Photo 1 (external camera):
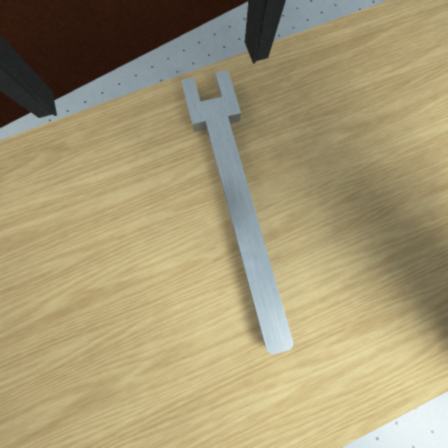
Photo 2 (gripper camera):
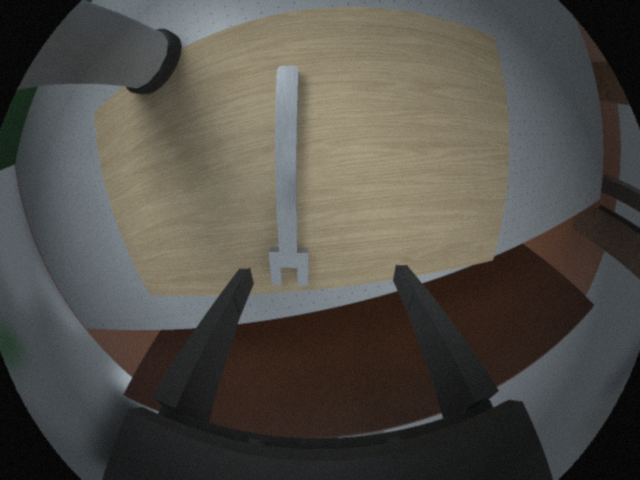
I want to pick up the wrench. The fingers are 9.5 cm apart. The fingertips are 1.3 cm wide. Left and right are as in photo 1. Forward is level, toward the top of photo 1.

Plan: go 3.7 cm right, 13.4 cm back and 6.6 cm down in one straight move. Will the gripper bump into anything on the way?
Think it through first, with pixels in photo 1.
Path of the gripper's tip: [154, 77] to [229, 343]
Height above the table: 10.8 cm to 4.1 cm
Nothing is in the way.
Answer: No.
